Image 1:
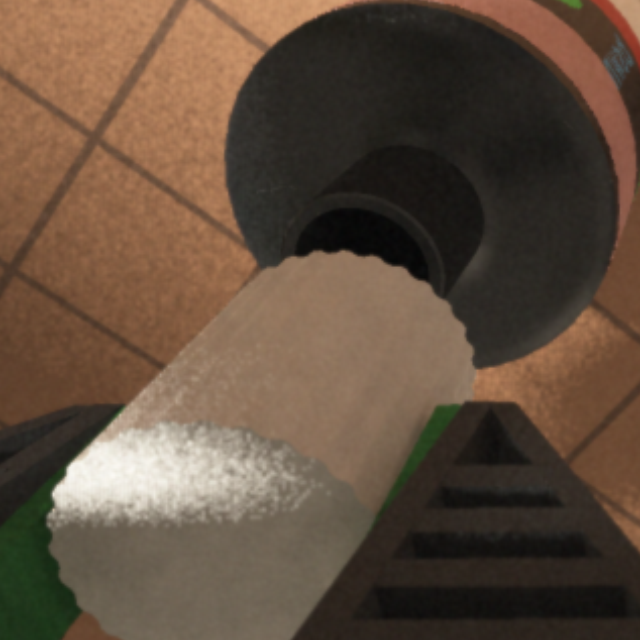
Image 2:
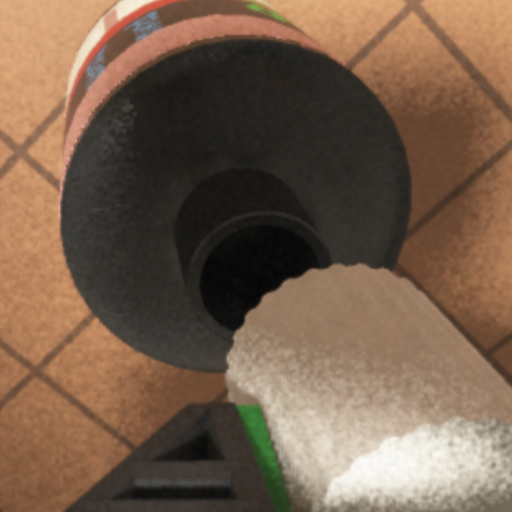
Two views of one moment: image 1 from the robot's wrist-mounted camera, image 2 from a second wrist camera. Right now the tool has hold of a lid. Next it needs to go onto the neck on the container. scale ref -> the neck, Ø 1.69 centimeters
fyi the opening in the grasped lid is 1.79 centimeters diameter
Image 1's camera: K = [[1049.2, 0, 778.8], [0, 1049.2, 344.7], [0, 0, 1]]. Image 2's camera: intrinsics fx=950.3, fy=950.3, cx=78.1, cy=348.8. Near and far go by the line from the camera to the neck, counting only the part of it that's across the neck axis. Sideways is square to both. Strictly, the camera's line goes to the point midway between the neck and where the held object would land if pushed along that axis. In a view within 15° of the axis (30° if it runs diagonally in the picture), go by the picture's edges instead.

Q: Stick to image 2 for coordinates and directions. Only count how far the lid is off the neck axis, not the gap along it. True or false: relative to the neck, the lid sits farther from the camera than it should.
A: True
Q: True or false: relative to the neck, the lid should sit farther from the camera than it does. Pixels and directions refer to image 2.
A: False
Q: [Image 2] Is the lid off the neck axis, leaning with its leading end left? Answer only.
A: Yes
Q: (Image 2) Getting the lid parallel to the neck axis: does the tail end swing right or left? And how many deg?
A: Left, 3°
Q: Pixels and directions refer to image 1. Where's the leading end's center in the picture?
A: [352, 363]
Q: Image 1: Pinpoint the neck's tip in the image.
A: [362, 270]
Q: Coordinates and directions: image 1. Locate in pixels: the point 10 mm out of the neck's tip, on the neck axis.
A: [325, 312]
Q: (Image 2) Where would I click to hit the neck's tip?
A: [259, 281]
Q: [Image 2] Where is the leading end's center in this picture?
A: [333, 365]
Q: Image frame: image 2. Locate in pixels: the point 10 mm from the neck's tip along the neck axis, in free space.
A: [275, 319]
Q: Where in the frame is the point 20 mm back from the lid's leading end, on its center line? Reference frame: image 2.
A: [405, 481]
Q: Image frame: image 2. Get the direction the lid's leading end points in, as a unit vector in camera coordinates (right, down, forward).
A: [-0.05, -0.46, 0.89]
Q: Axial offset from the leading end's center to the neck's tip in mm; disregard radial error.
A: 16.8 mm
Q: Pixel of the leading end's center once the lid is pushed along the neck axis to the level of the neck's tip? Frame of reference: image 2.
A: [299, 296]
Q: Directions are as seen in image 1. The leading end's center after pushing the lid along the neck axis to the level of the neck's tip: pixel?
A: [411, 286]
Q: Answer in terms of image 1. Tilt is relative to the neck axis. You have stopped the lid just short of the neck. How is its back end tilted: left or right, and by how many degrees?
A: Right, 2°
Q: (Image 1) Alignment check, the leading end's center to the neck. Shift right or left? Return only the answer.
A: Left
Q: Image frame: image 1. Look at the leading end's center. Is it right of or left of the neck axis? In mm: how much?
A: Right, 4.8 mm
